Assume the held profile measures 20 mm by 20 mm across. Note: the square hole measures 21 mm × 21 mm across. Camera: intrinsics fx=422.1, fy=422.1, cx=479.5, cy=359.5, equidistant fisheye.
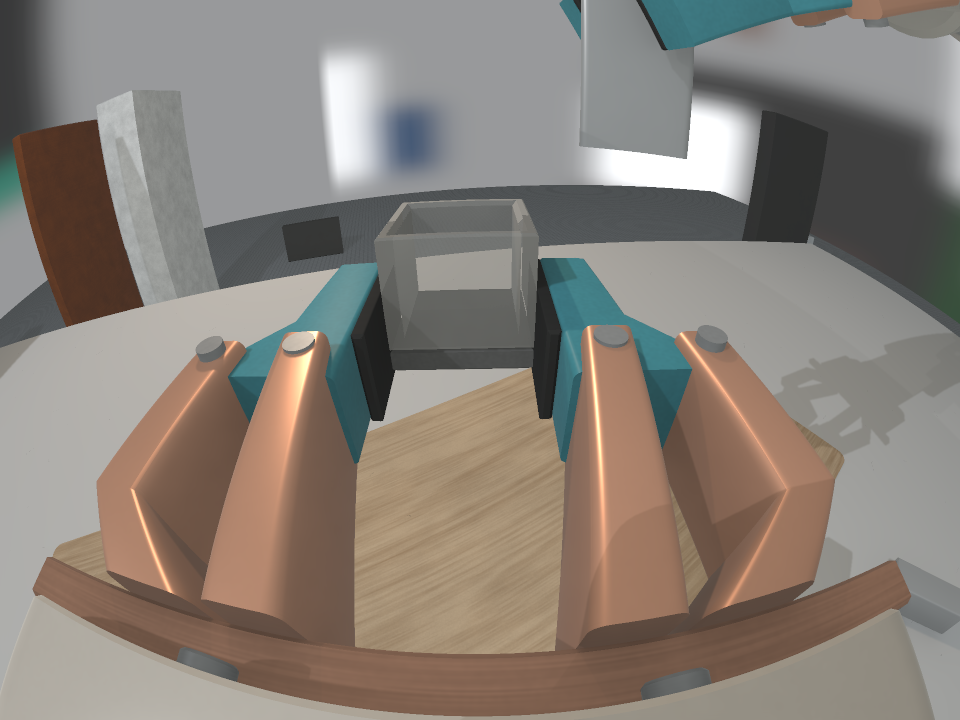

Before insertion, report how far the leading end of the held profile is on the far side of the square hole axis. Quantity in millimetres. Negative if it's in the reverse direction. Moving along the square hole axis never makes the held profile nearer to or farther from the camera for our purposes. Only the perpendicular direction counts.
12.7
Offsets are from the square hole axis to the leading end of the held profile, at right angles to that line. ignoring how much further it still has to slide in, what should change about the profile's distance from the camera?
make it closer
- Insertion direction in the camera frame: [0.02, 0.83, 0.56]
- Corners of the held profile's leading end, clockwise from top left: (581, 139), (670, 149), (688, 159), (578, 146)
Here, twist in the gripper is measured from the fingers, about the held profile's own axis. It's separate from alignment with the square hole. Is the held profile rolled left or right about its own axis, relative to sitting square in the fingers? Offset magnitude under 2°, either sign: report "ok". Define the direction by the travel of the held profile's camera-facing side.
Left
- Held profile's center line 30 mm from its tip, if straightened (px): (634, 5)
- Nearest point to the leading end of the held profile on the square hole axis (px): (456, 145)
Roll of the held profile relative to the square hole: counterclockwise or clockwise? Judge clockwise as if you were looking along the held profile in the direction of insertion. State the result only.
Clockwise
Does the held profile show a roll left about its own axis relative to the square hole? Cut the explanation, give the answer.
Yes
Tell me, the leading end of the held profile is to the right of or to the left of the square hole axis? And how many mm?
Right, 32.3 mm
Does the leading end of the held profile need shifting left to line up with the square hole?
Yes
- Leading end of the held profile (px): (630, 147)
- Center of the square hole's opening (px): (459, 214)
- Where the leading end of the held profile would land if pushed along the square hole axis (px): (625, 207)
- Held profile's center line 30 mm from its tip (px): (634, 5)
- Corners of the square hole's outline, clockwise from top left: (411, 204), (512, 201), (521, 229), (392, 233)
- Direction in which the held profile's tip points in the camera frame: [0.02, 0.83, 0.56]
